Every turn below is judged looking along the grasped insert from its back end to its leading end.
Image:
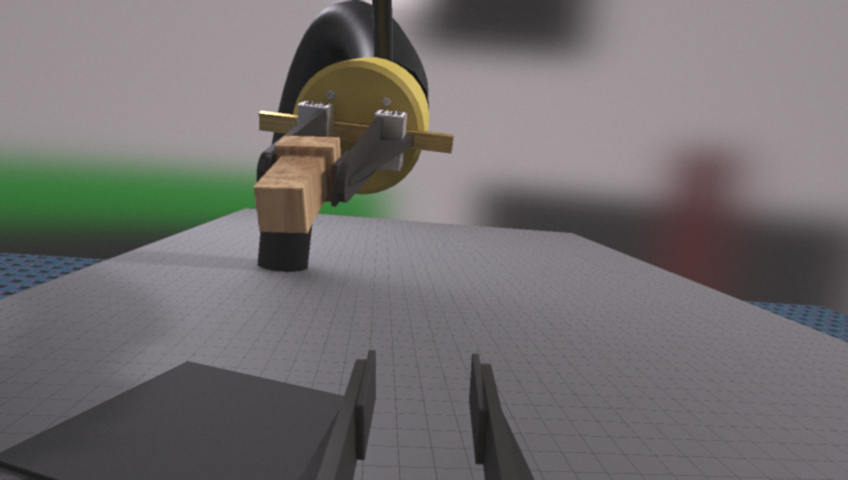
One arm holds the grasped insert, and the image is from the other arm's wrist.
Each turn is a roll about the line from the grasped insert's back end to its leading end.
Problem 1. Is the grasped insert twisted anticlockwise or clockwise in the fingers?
Clockwise
